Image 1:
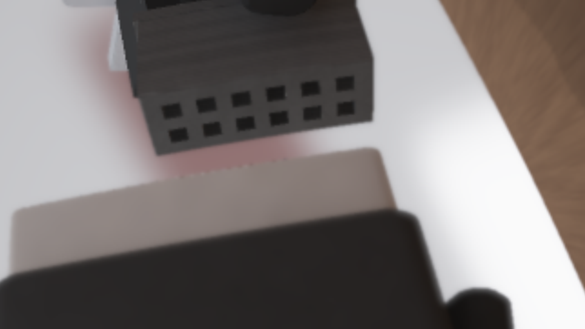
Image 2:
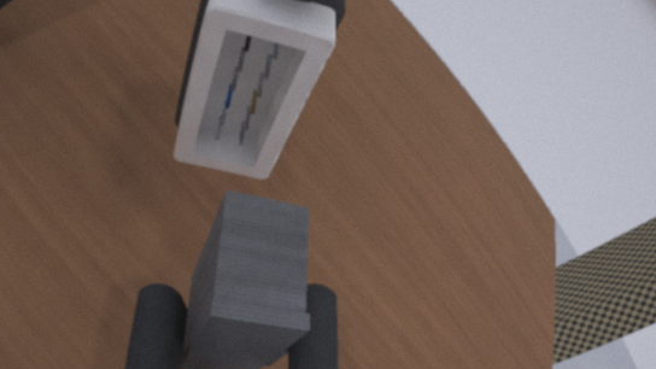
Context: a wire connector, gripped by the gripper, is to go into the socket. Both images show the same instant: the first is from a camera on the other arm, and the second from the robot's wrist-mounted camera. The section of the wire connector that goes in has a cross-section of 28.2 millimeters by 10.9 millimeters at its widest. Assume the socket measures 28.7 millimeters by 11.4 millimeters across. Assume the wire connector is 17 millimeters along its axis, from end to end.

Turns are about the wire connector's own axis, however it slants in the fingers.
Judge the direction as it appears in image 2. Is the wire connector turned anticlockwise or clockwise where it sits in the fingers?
clockwise
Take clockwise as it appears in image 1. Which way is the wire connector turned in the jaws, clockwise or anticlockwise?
anticlockwise
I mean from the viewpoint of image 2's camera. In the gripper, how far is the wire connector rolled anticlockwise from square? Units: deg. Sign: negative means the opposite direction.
-21.1
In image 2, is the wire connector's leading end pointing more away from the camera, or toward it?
away
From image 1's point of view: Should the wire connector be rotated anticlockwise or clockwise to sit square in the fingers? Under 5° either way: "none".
clockwise
